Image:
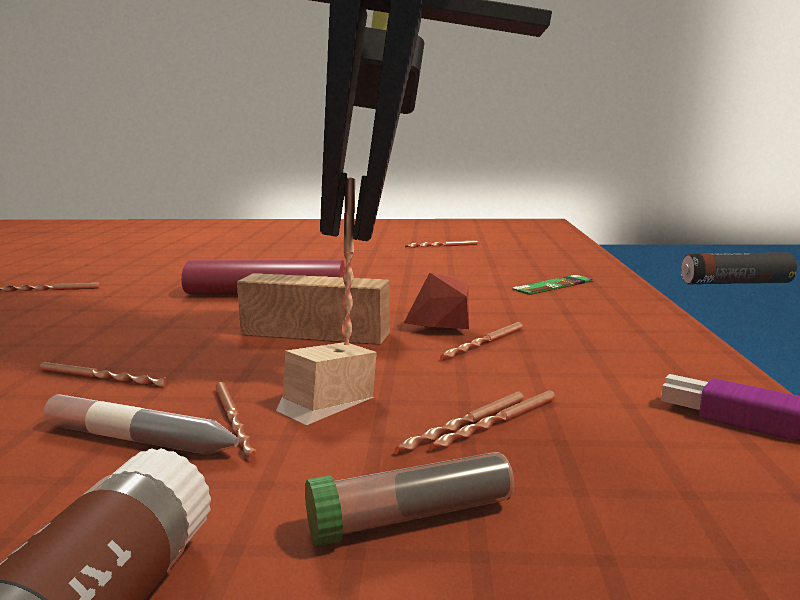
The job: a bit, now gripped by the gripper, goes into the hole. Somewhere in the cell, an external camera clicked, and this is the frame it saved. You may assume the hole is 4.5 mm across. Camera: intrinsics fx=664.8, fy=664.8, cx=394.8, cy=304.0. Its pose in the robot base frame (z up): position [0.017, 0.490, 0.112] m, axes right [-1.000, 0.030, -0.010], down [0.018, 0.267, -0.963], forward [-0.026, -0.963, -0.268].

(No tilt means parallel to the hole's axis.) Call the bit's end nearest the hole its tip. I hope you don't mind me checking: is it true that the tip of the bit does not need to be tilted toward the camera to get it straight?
Yes

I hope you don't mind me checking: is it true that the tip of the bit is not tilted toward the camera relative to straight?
No

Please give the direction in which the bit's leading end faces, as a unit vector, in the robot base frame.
[0.04, 0.26, -0.97]

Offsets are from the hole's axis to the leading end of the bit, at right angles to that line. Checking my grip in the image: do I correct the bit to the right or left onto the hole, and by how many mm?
Left, 3.1 mm

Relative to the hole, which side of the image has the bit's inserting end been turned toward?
Right

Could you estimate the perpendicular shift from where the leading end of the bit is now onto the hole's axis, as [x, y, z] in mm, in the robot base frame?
[3.1, 0.0, 0.3]

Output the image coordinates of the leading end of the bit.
(346, 344)

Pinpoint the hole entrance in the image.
(338, 350)

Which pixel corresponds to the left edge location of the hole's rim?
(332, 350)

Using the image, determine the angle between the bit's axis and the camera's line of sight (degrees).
86

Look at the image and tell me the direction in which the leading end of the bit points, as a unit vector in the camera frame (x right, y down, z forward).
[-0.02, 1.00, 0.01]

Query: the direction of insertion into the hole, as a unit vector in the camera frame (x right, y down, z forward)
[-0.09, 0.98, 0.17]

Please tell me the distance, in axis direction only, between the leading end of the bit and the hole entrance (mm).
2.8

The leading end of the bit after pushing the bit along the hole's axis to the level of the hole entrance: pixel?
(346, 351)

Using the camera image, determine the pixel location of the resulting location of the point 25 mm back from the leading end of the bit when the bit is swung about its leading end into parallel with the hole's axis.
(351, 284)
